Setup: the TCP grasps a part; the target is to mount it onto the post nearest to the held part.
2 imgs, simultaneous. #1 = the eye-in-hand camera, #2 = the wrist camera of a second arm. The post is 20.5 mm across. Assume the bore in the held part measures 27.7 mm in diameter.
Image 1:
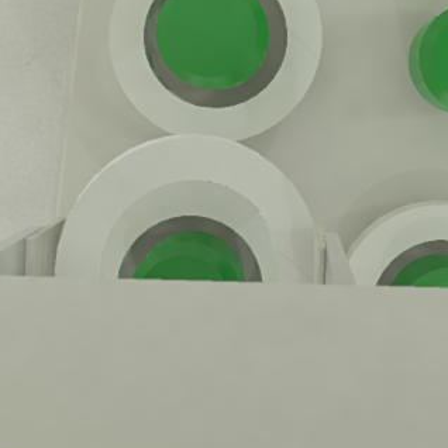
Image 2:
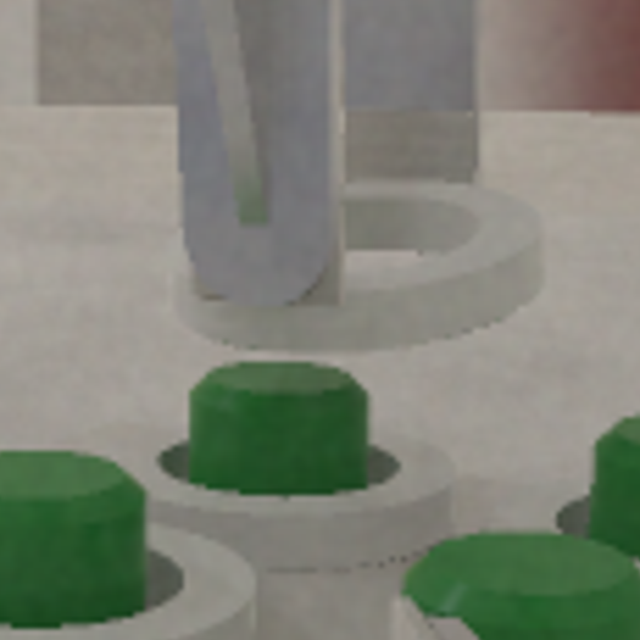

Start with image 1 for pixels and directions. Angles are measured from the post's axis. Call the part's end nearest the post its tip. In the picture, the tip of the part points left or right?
left

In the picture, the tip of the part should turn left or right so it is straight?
right

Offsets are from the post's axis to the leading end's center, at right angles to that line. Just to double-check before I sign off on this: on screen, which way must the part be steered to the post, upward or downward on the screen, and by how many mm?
Downward, 9.7 mm

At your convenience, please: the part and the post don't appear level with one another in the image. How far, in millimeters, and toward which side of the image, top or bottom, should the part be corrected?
Toward the bottom, 9.7 mm

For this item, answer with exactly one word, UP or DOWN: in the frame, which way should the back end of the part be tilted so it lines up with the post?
UP

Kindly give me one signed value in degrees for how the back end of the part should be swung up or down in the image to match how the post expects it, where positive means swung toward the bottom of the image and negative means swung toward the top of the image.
-3°

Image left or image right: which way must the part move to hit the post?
Image left

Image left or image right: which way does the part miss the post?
Image right

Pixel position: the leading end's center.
(189, 259)

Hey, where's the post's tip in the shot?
(183, 302)

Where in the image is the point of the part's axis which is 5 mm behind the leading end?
(190, 266)

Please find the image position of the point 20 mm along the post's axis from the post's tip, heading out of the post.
(166, 335)

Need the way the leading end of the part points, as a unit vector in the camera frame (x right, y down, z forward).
[-0.18, 0.00, 0.98]

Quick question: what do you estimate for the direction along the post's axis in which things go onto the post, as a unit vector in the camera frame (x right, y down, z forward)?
[-0.01, 0.05, 1.00]

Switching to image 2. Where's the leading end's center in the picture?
(357, 288)

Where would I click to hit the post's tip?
(280, 376)

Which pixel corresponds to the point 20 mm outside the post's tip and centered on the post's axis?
(284, 200)

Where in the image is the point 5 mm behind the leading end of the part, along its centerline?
(354, 244)

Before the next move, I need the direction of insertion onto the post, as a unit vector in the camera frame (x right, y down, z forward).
[-0.01, 0.99, 0.14]

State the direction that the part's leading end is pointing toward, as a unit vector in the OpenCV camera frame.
[0.11, 0.96, 0.26]

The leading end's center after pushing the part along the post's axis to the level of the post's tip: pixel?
(354, 389)

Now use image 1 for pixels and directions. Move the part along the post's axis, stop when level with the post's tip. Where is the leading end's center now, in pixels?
(196, 246)
